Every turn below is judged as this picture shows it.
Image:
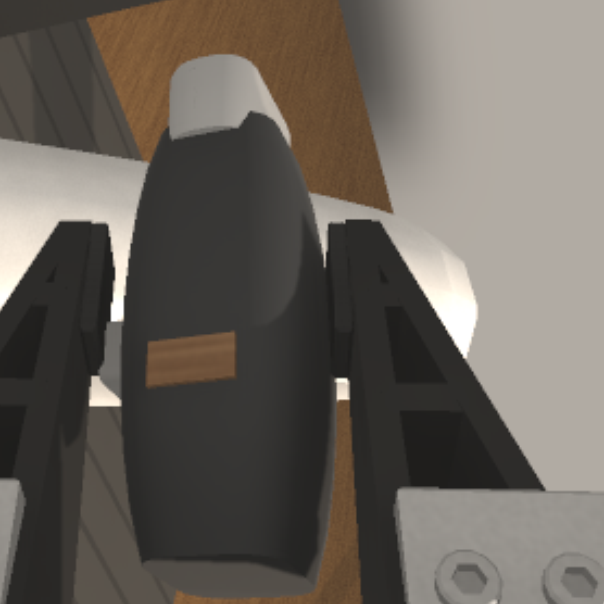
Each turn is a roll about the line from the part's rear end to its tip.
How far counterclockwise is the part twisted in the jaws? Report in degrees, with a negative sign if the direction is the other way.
17
